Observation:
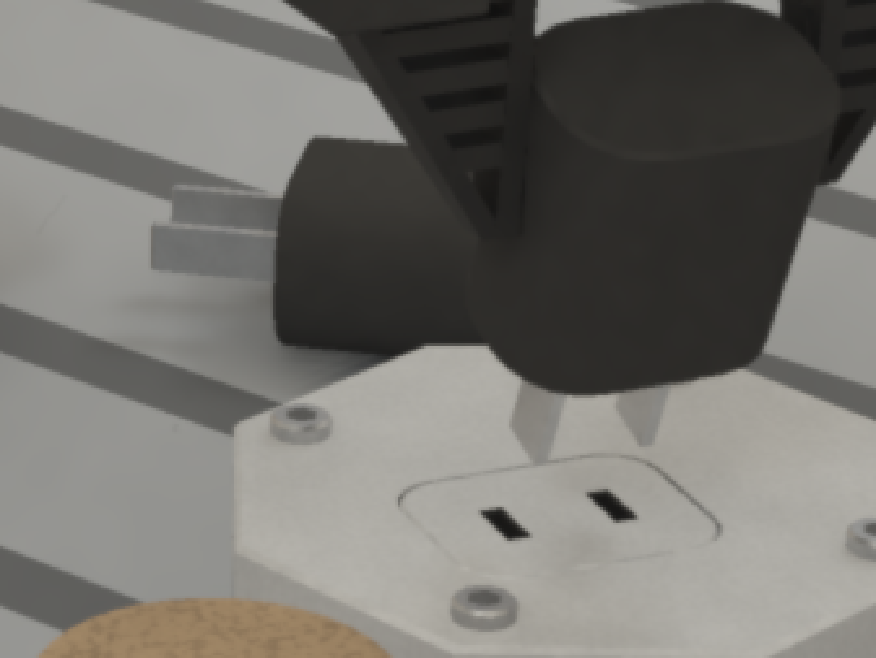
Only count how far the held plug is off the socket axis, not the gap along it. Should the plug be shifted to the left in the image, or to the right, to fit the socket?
It should be shifted to the left.
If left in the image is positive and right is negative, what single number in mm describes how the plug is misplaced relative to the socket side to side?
-2.0 mm
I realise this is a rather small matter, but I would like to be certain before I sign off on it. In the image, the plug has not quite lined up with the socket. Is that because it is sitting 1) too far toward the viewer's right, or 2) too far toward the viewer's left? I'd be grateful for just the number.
1
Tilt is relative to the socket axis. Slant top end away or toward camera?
away
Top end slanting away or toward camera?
toward
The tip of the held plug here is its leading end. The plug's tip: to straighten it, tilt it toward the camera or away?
Toward, by 18°.
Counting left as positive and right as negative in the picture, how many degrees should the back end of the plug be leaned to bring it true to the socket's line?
10°
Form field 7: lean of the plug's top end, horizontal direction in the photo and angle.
Right, 10°
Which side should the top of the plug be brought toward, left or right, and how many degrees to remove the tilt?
Left, 10°
